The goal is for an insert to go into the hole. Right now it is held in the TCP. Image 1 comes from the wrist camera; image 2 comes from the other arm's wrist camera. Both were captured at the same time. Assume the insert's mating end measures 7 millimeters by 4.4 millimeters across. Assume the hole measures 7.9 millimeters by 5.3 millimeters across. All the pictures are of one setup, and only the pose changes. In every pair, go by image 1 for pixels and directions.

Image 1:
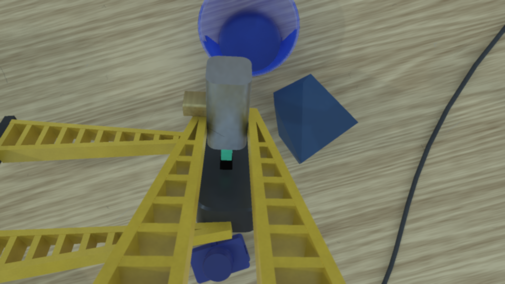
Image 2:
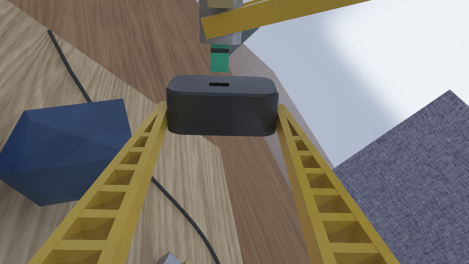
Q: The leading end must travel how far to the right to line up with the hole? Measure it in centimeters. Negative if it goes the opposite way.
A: 0.0
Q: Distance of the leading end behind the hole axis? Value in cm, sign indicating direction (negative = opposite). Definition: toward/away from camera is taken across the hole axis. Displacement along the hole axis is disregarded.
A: 0.0
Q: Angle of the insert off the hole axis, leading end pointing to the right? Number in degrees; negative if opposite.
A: 0
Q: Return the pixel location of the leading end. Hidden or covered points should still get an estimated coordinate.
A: (226, 154)
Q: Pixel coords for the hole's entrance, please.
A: (226, 162)

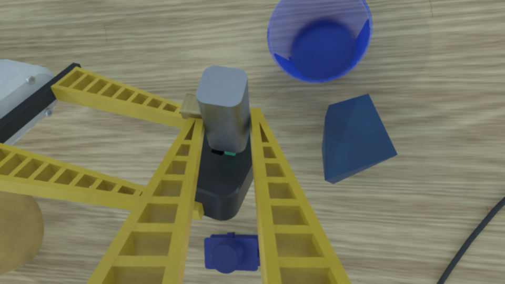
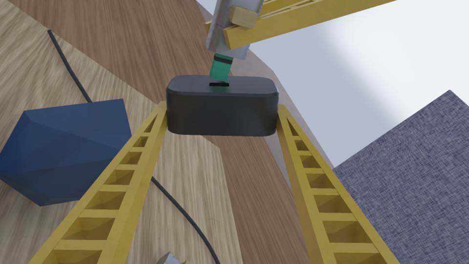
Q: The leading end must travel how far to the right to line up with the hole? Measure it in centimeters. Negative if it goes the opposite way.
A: -0.5
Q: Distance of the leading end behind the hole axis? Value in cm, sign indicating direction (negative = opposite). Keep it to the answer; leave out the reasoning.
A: -0.1
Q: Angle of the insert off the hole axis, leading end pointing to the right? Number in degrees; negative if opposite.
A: 6
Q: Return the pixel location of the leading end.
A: (231, 148)
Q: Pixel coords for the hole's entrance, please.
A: (220, 147)

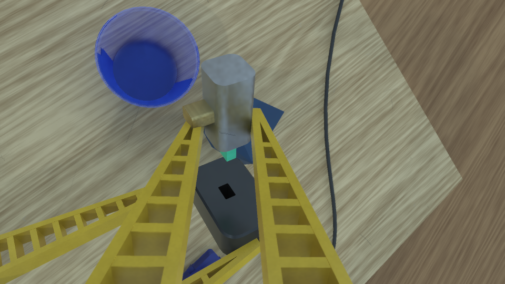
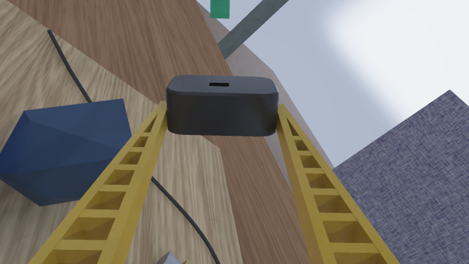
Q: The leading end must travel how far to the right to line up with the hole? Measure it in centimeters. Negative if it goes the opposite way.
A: 0.0
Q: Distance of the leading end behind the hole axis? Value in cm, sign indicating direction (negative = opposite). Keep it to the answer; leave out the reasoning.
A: 0.0
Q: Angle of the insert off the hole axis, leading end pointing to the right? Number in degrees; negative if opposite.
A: 0
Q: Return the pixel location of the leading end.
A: (227, 154)
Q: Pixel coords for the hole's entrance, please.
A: (226, 191)

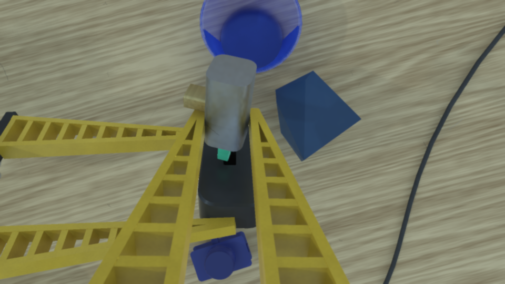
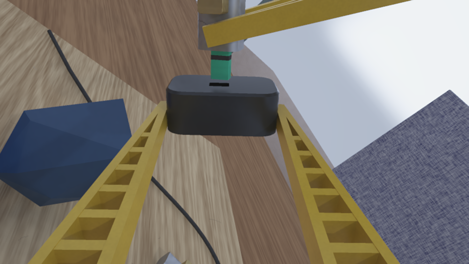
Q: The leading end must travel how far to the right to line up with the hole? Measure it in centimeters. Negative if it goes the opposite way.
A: 0.2
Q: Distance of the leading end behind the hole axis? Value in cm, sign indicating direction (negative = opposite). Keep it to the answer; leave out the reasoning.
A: -0.1
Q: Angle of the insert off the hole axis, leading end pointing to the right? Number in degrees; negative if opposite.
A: -2
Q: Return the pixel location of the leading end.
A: (224, 154)
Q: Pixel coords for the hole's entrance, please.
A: (229, 157)
